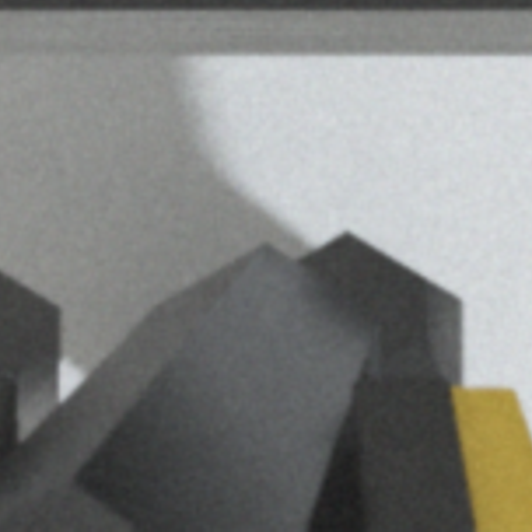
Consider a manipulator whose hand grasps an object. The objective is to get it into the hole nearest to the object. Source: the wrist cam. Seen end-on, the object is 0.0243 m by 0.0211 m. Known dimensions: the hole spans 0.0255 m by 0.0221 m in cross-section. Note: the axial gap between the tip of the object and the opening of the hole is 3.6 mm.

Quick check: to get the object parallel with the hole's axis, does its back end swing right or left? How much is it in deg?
9° right
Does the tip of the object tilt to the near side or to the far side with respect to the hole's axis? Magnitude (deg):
4° to the far side
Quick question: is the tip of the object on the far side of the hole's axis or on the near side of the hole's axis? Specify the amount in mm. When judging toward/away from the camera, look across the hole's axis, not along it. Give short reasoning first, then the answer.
Tip at (266, 379), hole at (348, 368)
Gap along the axis ≈ 3.6 mm
Pushed straight in, it lands at (266, 366)
Its miss has a component of 10.5 px to the near side
Scale that way ≈ 11.04 px/mm
Offset = 10.5 / 11.04 = 1.0 mm
Answer: 1.0 mm to the near side
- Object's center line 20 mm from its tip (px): (224, 454)
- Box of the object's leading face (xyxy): [154, 249, 380, 514]
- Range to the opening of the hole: 14.9 cm
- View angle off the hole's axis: 19°
